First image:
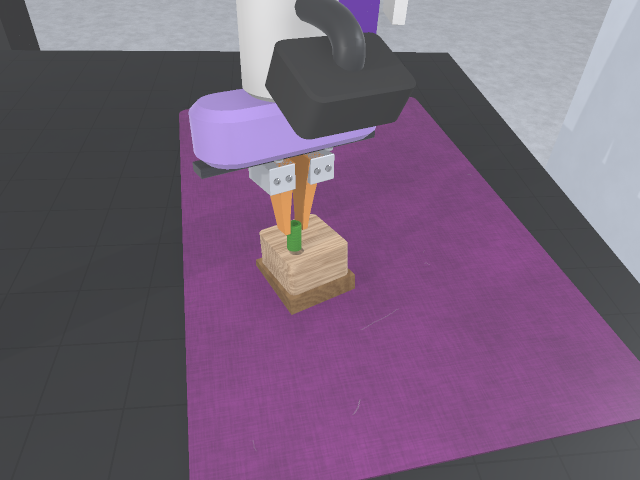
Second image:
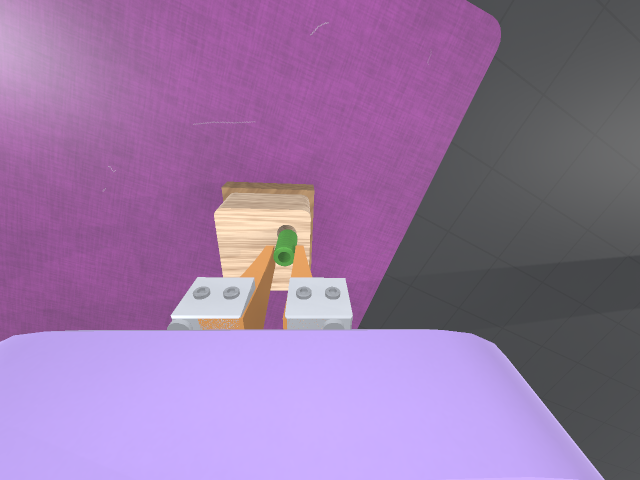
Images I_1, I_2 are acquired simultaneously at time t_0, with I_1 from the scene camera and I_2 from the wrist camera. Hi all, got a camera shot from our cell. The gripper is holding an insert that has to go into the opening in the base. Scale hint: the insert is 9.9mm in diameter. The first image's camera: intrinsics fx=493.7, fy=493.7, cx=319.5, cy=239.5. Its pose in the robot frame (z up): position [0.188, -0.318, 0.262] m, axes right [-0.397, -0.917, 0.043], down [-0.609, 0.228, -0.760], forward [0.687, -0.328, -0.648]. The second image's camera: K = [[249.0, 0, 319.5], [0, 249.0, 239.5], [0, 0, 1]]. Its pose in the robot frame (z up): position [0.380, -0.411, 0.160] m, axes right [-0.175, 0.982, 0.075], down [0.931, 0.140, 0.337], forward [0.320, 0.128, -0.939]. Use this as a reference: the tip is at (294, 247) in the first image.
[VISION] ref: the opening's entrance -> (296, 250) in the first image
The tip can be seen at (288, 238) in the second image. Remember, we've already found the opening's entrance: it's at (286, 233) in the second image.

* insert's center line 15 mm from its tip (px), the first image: (293, 228)
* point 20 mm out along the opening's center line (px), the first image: (294, 226)
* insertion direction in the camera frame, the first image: [0.02, 0.83, 0.56]
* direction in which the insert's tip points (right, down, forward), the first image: [-0.01, 0.84, 0.55]
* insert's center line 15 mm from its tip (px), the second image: (285, 252)
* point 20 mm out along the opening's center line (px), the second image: (284, 253)
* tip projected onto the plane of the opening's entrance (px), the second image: (288, 236)
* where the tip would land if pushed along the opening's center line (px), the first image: (294, 250)
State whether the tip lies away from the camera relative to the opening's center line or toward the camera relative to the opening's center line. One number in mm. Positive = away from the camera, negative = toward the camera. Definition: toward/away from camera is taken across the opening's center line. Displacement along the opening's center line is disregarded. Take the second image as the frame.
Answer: 1.4
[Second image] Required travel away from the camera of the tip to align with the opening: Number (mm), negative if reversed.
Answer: -1.4
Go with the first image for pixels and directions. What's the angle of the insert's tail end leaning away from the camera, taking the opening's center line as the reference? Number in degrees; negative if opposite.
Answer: 1
